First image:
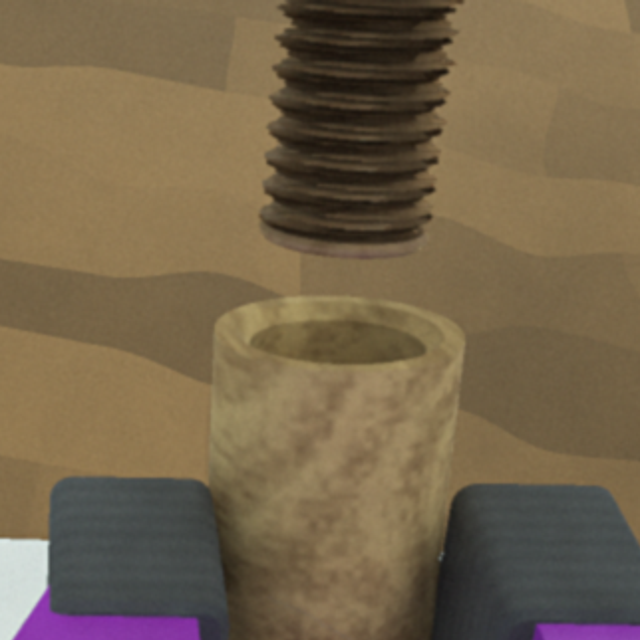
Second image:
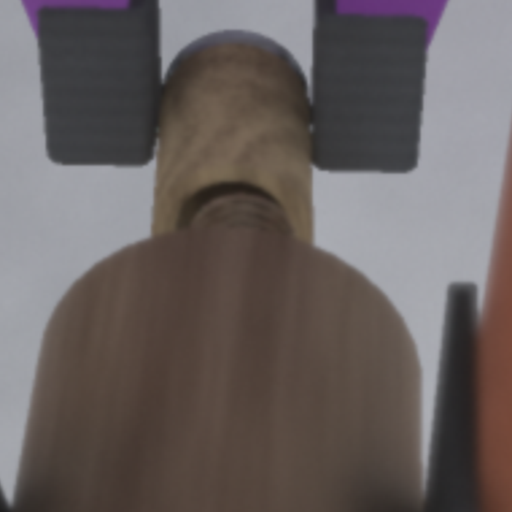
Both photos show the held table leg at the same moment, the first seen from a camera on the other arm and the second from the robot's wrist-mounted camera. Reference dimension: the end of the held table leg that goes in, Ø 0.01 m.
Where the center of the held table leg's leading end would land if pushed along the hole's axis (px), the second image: (243, 193)
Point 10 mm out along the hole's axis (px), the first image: (350, 168)

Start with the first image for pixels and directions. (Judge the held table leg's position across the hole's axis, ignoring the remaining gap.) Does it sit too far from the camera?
No.

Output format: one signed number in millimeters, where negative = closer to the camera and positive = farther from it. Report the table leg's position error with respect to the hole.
-5
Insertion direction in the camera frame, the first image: [0.01, 0.89, 0.45]
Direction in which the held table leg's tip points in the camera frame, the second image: [0.04, -0.77, 0.64]
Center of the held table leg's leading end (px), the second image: (242, 239)
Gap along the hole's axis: 7 mm
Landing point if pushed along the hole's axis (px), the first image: (333, 355)
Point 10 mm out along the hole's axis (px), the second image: (231, 303)
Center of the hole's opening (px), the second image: (232, 237)
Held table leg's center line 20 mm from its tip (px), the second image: (230, 387)
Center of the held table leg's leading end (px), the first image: (342, 238)
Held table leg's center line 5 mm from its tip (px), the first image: (352, 150)
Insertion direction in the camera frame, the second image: [-0.01, -0.76, 0.65]
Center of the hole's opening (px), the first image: (338, 331)

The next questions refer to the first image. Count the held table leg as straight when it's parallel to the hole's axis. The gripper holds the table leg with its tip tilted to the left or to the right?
The tip is tilted to the left.

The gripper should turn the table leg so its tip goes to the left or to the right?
So the tip goes to the right.
